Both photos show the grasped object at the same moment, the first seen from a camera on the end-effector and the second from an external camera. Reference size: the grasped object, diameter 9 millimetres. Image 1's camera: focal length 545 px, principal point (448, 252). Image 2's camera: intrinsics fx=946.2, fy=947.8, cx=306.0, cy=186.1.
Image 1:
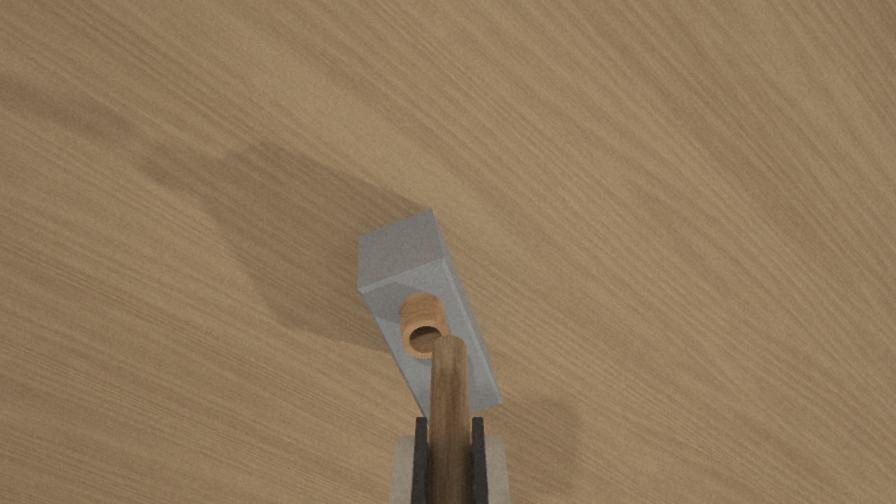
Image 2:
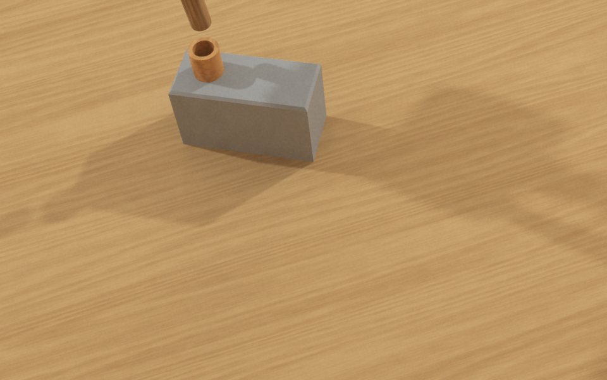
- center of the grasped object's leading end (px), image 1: (449, 348)
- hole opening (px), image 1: (425, 339)
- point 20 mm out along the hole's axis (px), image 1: (432, 389)
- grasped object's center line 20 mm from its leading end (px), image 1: (449, 404)
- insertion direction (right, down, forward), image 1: [-0.12, -0.47, 0.87]
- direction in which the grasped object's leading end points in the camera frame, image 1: [0.00, -0.48, 0.88]
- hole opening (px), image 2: (203, 48)
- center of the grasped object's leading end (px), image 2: (201, 22)
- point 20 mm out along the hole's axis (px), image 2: (194, 14)
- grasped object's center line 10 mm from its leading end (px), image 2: (195, 7)
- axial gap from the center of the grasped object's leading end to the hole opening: 8.8 mm
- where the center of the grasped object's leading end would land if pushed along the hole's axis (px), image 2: (204, 37)
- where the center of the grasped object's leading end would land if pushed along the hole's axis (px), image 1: (445, 328)
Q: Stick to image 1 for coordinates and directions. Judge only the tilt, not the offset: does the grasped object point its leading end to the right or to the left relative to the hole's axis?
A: right
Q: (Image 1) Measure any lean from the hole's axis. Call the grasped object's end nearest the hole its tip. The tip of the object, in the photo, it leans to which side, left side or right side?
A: right
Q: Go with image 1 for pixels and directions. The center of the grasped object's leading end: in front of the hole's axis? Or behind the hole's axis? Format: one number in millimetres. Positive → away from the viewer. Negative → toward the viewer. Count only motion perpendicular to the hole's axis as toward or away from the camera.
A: -2.5
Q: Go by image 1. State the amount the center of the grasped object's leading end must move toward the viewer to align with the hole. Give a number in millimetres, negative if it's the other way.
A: -2.5
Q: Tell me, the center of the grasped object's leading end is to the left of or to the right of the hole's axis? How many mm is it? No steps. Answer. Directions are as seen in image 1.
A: 5.8 mm right
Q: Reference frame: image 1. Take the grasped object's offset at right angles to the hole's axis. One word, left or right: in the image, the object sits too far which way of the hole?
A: right
